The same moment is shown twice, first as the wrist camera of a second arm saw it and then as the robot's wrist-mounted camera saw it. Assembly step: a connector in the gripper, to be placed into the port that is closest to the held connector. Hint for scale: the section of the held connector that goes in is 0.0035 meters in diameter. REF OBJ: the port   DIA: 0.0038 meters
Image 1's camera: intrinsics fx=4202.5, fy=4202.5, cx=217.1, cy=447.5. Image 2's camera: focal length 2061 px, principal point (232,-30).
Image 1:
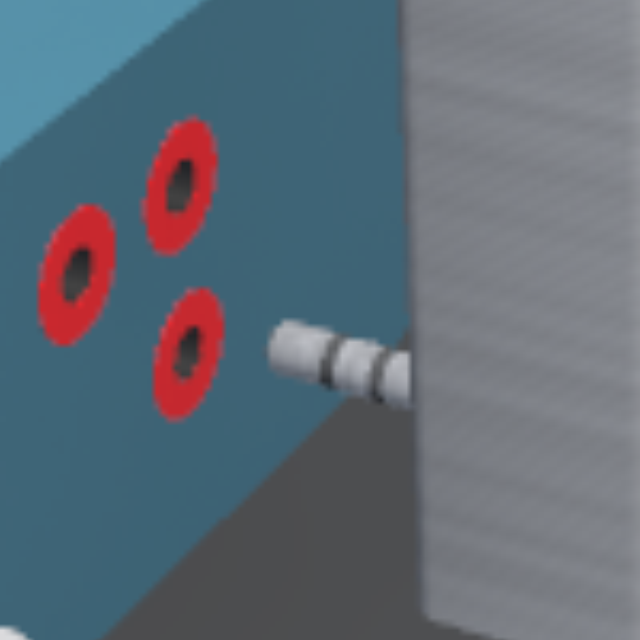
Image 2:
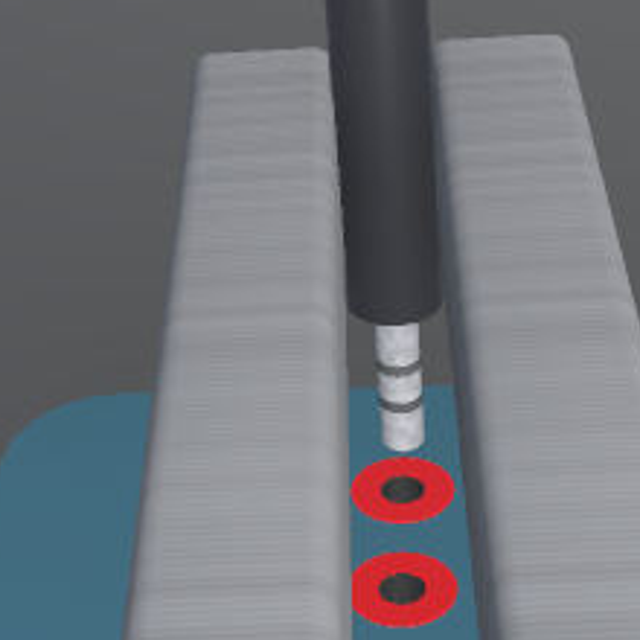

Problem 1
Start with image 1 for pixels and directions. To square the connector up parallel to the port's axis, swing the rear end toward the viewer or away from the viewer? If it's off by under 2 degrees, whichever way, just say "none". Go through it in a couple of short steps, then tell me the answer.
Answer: If it were straight, the connector would be seen about 64° from end-on
It's seen about 64° from end-on
Its rear end leans 64 - 64 = 0°
So: none
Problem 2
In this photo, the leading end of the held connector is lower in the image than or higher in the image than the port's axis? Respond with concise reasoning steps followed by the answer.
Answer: Tip at (275,345), port at (188,354)
Gap along the axis ≈ 7.0 mm
Pushed straight in, it lands at (183,320)
Its miss has a component of 31.8 px toward the top of the picture
Scale that way ≈ 15.3 px/mm
Offset = 31.8 / 15.3 = 2.1 mm
So: higher
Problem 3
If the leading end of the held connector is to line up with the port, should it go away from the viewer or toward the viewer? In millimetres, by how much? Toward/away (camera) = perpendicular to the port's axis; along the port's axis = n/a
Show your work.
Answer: Image 1: tip at (275,345), port at (188,354)
Image 2: tip at (403,442), port at (402,489)
Let g be the gap along the axis, d the offset away from image 1's camera, and s the offset downward in image 1
s ≈ -2.1 mm
In image 1 it looks 5.3 mm out along the axis: 0.89 g + 0.45 d = 5.3
In image 2 it looks 0.3 mm across the axis (right is positive): -0.79 d + 0.61 s = 0.3
Solving: g = 7.0 mm, d = -2.0 mm
So: 2.0 mm away
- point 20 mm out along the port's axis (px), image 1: (458,428)
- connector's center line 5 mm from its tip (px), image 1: (343,363)
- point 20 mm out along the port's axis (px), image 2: (390,289)
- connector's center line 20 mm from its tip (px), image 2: (390,234)
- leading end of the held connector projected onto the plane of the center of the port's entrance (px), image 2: (407,511)
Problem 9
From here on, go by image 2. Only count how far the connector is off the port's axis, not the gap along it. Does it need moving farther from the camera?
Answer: Yes.
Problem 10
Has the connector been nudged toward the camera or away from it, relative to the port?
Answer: Toward it
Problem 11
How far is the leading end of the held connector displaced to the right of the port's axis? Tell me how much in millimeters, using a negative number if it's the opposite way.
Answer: +0.3
